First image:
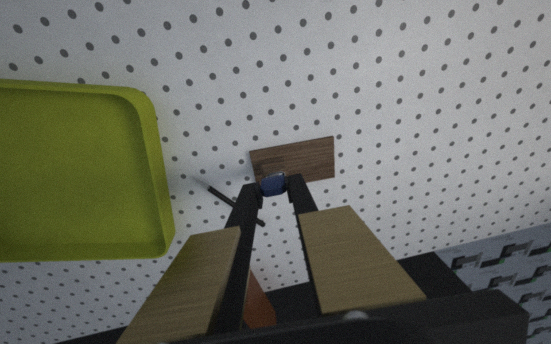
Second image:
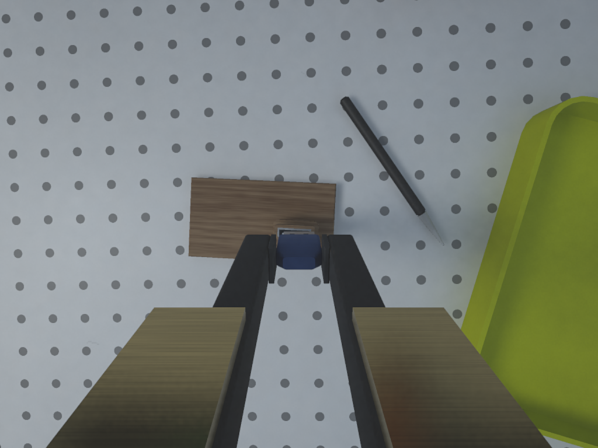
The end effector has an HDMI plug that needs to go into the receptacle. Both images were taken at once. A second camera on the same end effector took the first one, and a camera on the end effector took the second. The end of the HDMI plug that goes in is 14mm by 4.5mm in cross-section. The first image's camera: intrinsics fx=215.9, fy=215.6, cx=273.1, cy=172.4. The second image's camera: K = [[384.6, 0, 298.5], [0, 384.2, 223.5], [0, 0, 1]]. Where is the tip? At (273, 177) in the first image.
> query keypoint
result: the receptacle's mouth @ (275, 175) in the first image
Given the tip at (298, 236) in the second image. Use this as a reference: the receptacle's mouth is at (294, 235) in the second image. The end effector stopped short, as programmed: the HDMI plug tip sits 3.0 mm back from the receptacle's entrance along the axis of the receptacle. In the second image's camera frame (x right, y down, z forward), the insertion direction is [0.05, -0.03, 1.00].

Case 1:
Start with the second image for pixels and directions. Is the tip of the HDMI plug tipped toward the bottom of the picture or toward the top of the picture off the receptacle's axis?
up
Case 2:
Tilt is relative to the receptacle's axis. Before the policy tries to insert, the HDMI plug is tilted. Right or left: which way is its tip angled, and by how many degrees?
Left, 3 degrees
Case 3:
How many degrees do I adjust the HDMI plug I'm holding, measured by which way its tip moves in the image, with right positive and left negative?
3°
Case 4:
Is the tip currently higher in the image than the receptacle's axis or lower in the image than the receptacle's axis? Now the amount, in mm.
0.2 mm lower
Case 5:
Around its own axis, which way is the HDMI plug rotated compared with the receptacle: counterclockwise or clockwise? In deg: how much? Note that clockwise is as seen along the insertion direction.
2° counterclockwise
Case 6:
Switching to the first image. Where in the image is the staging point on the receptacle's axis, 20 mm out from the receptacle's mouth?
(278, 187)
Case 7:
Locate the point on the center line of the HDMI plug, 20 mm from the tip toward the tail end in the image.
(273, 185)
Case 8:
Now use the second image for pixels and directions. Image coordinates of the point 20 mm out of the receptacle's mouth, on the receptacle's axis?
(290, 238)
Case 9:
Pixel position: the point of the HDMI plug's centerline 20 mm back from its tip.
(298, 250)
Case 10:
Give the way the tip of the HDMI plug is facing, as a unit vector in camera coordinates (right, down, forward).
[0.00, -0.26, 0.97]
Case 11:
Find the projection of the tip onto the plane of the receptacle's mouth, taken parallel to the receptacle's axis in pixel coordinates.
(299, 235)
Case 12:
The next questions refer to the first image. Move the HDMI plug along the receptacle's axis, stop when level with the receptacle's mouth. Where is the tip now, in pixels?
(272, 175)
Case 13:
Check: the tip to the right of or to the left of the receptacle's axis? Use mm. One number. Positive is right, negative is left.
-2.5
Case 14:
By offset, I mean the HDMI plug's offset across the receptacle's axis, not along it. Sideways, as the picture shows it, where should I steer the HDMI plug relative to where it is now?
Further right
